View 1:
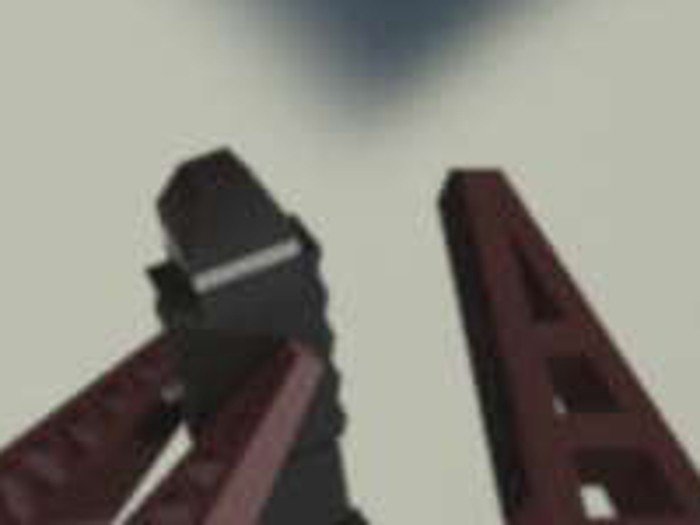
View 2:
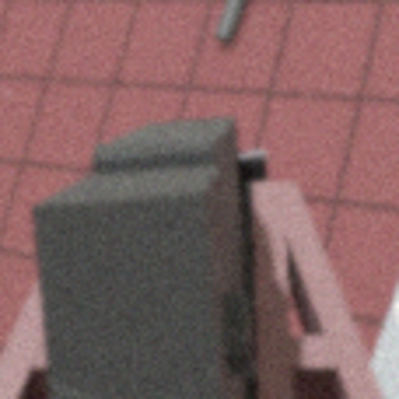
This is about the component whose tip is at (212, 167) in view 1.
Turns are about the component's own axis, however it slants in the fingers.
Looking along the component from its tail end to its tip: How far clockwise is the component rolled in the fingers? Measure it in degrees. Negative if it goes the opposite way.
-5.0
